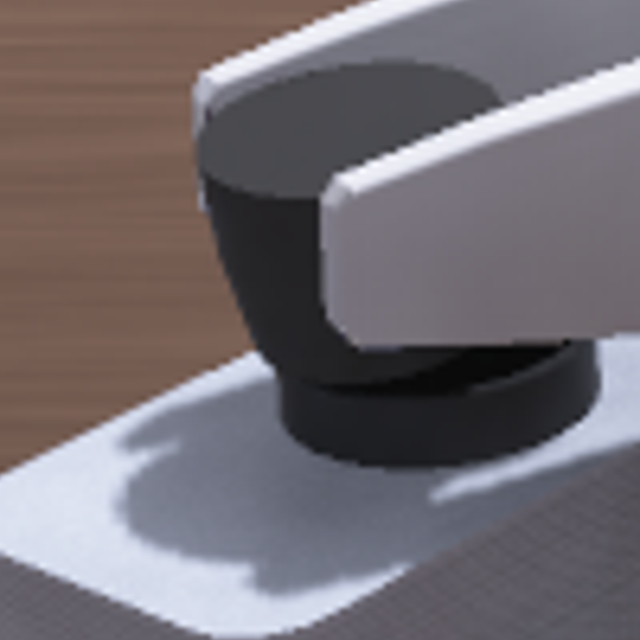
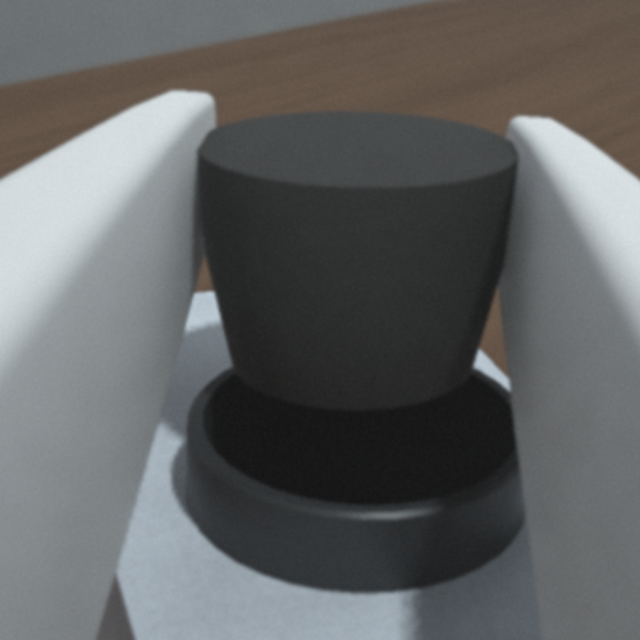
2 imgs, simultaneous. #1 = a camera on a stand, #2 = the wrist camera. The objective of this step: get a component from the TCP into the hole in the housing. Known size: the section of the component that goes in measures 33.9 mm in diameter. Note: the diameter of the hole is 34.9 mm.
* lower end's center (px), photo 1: [374, 325]
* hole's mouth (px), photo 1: [435, 327]
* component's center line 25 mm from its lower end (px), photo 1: [349, 131]
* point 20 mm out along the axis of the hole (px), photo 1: [423, 170]
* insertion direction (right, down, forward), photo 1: [0.06, 0.97, 0.22]
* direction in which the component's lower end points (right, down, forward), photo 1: [0.09, 0.96, 0.27]
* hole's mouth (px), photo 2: [362, 416]
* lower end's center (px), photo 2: [353, 356]
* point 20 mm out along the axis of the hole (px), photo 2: [372, 247]
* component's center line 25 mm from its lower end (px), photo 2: [358, 148]
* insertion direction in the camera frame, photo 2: [-0.07, 0.96, 0.28]
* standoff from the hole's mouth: 3.1 mm
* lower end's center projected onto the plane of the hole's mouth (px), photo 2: [352, 380]
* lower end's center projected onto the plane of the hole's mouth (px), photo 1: [376, 349]
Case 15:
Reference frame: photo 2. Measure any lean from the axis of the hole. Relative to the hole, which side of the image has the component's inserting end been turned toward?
Right
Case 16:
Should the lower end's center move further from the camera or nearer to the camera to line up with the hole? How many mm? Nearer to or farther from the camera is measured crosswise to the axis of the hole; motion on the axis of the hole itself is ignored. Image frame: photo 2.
nearer, 8.2 mm
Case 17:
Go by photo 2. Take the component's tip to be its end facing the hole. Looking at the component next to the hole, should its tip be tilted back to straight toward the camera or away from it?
Its tip should be tilted back away from the camera.
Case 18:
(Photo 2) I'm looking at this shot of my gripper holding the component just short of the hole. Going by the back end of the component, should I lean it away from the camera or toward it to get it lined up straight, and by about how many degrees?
Toward the camera, 3°
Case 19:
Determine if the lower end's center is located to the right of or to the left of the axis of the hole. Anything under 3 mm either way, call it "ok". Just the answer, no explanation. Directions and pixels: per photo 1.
left
